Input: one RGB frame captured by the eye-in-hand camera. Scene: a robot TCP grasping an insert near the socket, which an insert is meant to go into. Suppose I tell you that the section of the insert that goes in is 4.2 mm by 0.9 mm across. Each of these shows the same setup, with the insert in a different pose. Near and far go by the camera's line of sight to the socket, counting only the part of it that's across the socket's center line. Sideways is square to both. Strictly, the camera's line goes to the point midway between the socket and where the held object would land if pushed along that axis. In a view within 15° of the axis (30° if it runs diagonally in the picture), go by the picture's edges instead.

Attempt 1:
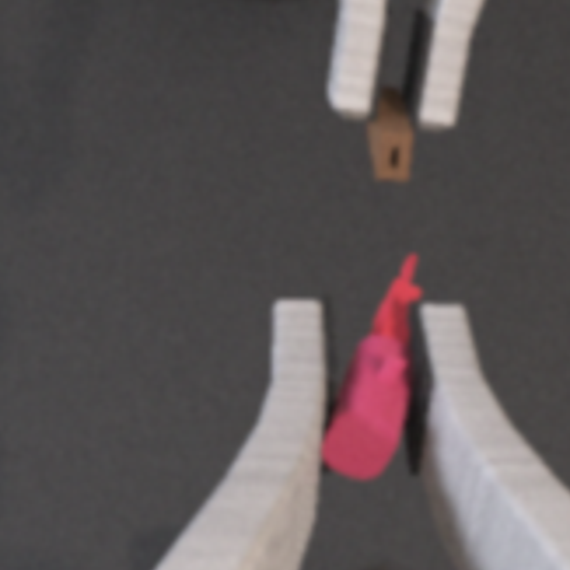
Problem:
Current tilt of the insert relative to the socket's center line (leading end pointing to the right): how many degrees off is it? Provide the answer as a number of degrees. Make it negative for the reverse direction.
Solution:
13

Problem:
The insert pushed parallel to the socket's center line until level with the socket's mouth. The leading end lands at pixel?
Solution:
[398, 210]

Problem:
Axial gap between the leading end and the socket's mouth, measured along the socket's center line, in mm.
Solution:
18.8 mm

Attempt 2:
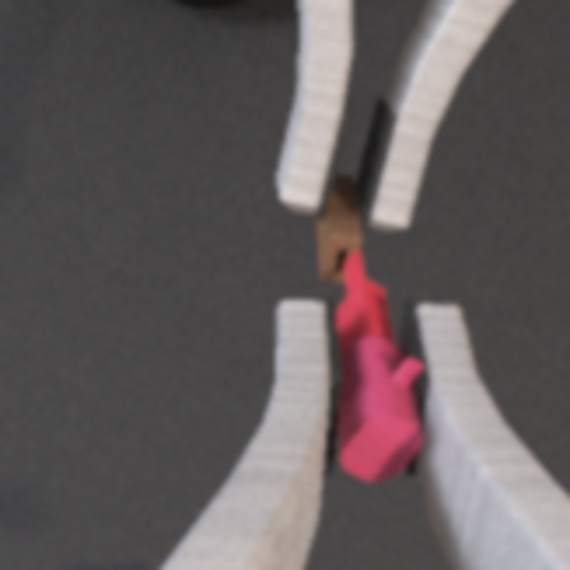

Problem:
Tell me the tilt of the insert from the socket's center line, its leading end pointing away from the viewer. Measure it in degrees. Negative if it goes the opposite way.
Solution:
-1

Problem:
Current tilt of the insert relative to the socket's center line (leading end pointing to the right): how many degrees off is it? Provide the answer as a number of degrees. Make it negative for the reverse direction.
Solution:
-1

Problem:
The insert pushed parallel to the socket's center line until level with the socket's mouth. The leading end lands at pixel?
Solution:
[351, 259]

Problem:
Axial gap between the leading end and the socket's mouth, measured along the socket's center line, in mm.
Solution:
0.2 mm

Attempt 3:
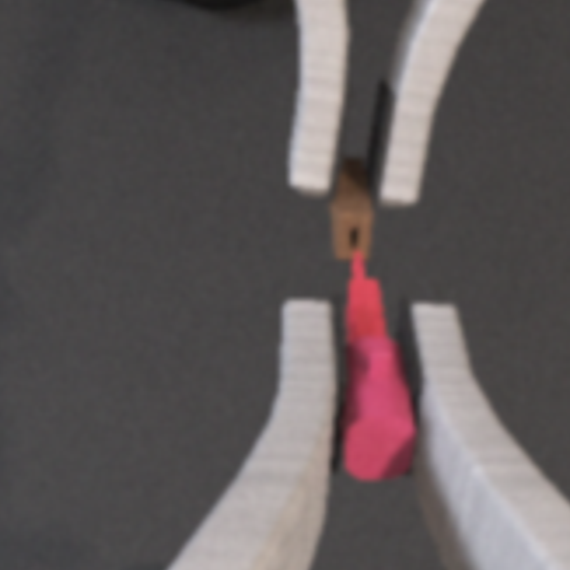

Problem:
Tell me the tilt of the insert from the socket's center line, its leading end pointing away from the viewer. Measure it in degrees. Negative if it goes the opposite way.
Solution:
0

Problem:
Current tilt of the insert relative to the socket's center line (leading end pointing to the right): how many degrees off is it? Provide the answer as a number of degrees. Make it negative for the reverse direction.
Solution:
0

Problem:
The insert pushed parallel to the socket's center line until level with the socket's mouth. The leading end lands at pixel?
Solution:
[354, 238]

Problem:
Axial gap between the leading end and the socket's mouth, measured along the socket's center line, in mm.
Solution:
7.4 mm

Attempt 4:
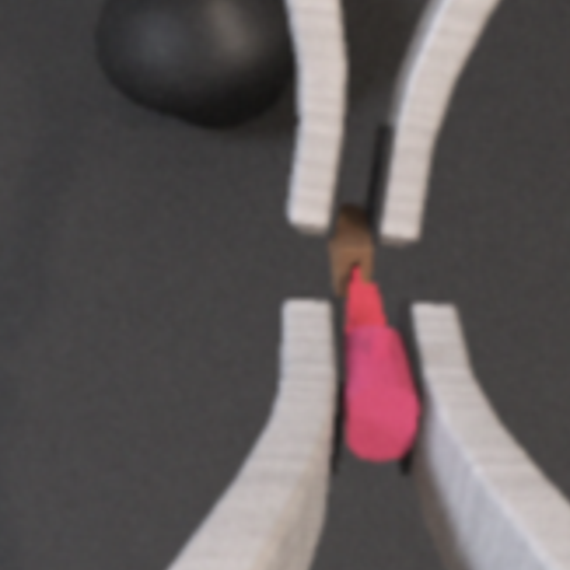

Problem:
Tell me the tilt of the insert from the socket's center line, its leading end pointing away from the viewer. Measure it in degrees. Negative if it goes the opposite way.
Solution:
0

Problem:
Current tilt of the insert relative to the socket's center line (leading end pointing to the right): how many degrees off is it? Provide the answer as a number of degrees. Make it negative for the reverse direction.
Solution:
0

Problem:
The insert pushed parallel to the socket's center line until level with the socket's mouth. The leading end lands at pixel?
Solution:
[354, 274]

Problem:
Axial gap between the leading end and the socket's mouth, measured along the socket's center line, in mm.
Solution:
1.2 mm

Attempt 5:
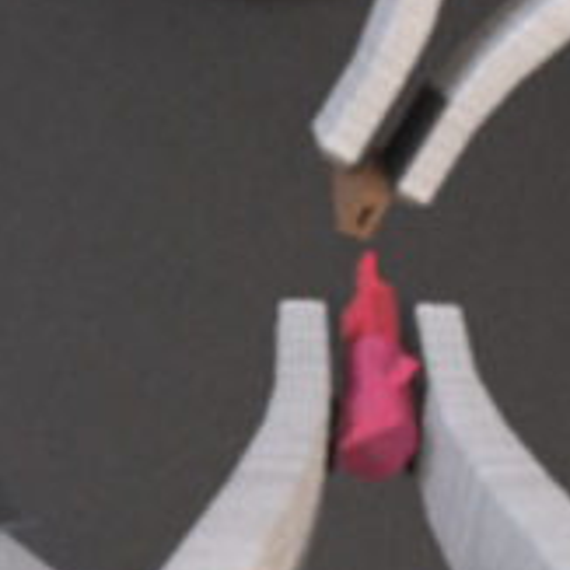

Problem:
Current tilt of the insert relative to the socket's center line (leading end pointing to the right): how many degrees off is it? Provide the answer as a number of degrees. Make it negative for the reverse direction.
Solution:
2

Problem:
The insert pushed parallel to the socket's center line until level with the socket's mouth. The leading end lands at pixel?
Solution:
[359, 225]

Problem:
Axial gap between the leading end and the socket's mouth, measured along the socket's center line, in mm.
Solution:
12.0 mm

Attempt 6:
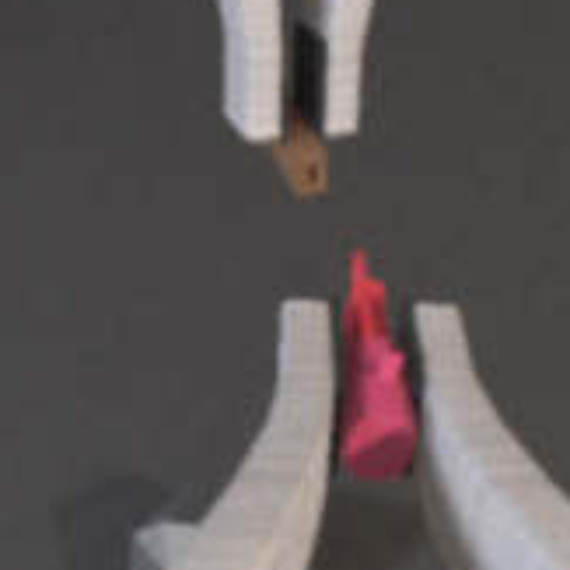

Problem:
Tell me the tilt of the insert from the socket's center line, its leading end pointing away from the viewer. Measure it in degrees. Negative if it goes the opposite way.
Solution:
15

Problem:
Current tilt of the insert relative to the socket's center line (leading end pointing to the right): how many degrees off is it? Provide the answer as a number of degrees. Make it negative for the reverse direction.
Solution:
12

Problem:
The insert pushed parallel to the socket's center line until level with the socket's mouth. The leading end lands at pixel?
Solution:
[301, 167]

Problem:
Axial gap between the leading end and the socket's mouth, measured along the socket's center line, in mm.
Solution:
29.5 mm

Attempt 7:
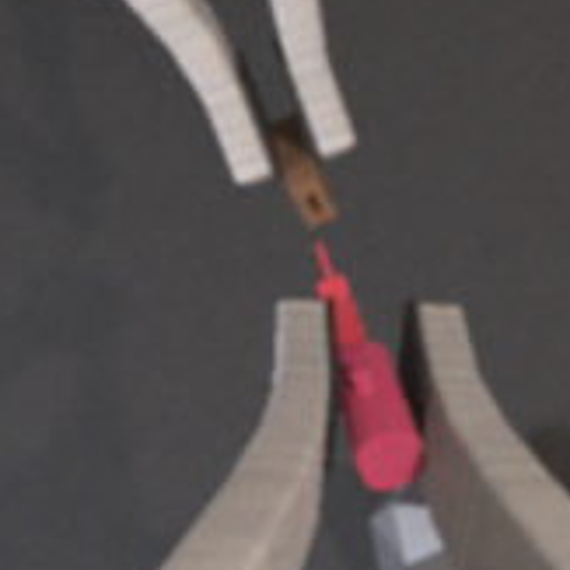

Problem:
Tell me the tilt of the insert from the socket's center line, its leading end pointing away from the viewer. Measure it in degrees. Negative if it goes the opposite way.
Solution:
2

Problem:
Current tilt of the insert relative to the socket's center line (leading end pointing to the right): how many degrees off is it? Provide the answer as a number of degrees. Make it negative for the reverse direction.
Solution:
-1

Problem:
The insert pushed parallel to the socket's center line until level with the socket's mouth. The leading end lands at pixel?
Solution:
[306, 200]

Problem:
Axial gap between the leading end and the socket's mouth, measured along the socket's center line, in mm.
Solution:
14.5 mm

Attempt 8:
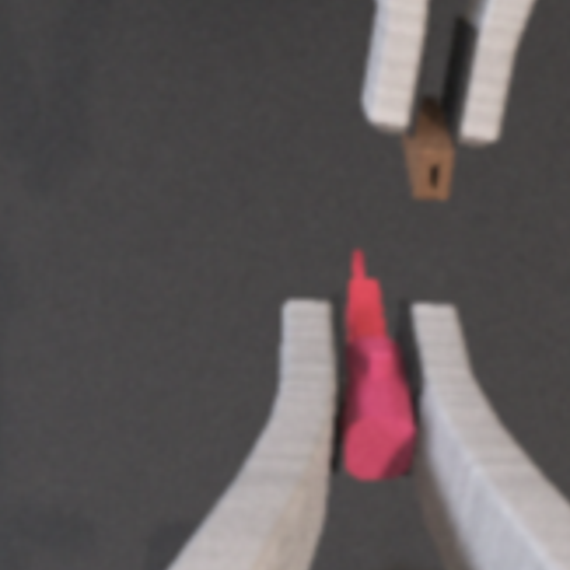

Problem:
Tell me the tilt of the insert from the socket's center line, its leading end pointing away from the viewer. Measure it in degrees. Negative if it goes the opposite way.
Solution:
2

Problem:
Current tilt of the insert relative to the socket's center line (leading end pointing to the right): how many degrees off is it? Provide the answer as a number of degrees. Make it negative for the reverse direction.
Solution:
-1

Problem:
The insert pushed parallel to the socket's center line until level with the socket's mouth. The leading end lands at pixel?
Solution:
[354, 237]

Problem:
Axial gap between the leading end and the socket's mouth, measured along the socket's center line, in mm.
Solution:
7.3 mm
